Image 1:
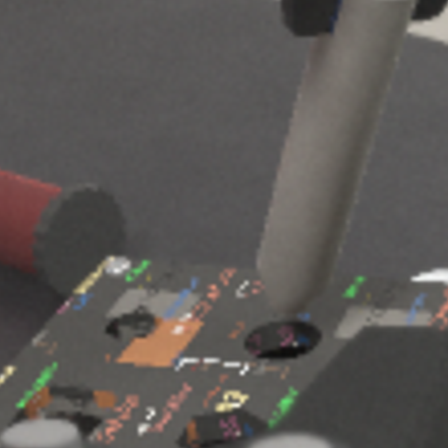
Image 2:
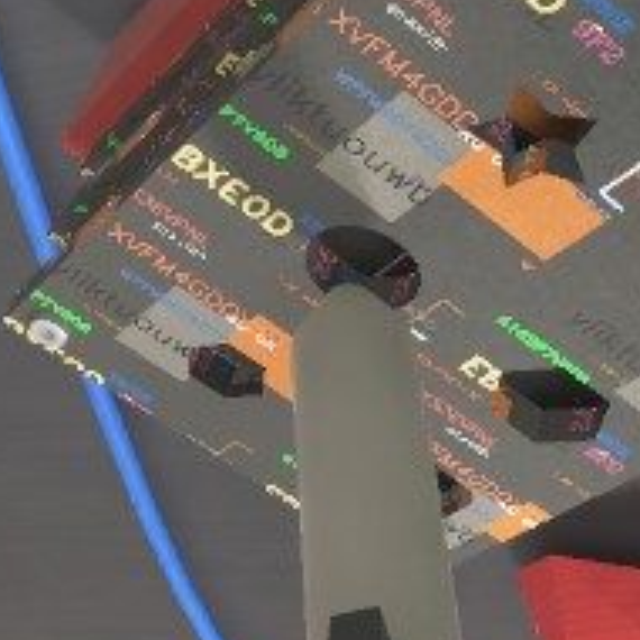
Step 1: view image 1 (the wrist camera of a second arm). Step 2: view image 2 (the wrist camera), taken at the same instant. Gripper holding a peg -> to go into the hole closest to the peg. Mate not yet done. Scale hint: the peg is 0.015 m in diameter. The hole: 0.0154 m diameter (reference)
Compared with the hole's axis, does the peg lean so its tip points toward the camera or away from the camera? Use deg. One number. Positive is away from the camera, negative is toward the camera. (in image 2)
16.6
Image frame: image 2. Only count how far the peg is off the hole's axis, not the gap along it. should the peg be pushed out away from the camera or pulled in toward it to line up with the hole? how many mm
pushed out away from the camera, 1.6 mm
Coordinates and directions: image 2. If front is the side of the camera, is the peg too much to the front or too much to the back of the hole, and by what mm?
Too much to the front, 1.6 mm.
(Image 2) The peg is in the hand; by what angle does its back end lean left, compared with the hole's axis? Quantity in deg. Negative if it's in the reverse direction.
-14.4
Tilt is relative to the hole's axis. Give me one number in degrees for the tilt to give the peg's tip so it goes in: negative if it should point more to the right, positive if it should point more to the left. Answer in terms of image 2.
-14.4°
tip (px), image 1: (286, 303)
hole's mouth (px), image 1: (282, 339)
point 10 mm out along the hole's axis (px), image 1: (276, 295)
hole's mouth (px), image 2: (362, 270)
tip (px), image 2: (348, 306)
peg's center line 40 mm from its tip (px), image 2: (372, 530)
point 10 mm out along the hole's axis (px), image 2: (342, 327)
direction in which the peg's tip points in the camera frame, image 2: [-0.11, -0.67, 0.74]
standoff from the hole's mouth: 7.9 mm
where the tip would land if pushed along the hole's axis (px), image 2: (364, 261)
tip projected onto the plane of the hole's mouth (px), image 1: (291, 338)
